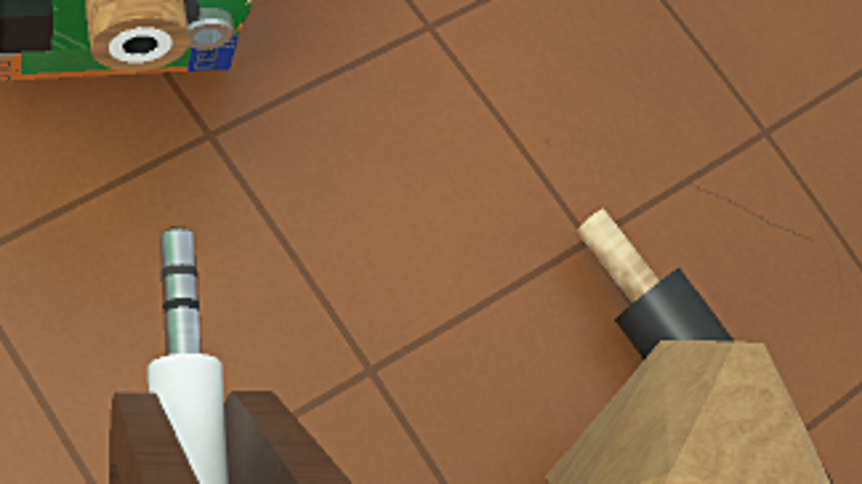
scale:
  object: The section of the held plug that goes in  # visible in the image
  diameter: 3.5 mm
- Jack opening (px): (140, 45)
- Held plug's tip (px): (176, 232)
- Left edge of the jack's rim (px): (122, 47)
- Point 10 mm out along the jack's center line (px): (151, 128)
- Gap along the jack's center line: 21.2 mm

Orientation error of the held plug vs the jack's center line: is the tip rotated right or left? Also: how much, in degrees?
Right, 3.4°

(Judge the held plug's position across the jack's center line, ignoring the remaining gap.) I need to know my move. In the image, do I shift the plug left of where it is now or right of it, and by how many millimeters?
Left of it, 1.1 mm

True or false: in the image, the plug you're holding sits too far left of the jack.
False
